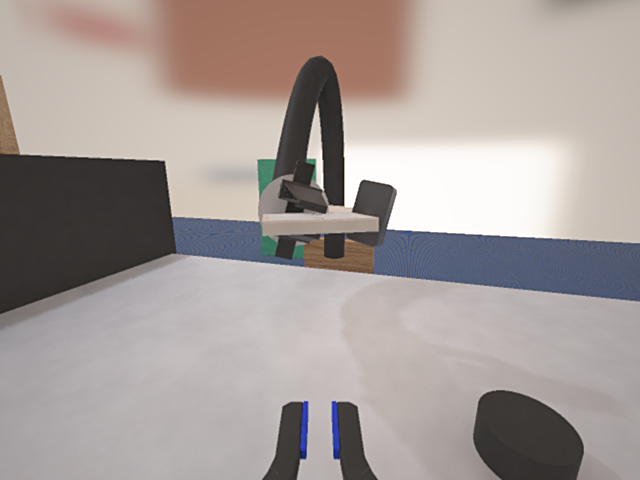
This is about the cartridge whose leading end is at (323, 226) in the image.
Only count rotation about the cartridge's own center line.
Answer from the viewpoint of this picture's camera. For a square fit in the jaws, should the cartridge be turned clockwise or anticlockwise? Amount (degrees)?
15° clockwise

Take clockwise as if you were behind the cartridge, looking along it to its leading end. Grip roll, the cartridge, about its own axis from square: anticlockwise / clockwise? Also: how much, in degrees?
15° clockwise
